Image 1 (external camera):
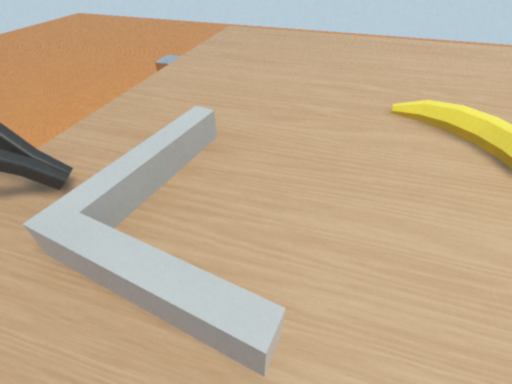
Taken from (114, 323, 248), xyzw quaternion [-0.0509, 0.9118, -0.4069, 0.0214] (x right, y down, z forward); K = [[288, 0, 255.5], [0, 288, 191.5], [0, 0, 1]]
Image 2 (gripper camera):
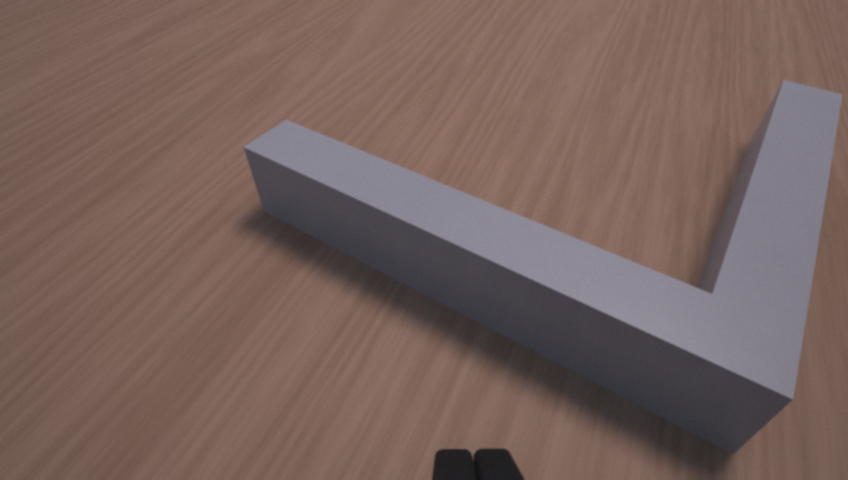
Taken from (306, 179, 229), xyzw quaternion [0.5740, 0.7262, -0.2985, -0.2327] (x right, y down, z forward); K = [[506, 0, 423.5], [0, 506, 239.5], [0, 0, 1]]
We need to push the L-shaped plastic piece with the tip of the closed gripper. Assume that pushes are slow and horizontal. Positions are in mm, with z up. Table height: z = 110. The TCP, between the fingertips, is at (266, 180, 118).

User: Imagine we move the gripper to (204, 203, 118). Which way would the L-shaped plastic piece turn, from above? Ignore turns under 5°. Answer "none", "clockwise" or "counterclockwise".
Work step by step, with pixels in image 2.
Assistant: The push goes from (473, 475) to (588, 276).
In image 2, it goes mostly up.
The center of mass is at (607, 233). Projected to the push's height, it's at (602, 247).
The push's line passes through the center of mass.
Pushing up, through the center of mass, slides it with almost no turn.
Answer: none

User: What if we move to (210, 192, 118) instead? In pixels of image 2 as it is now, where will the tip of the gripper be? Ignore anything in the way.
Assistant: (550, 286)
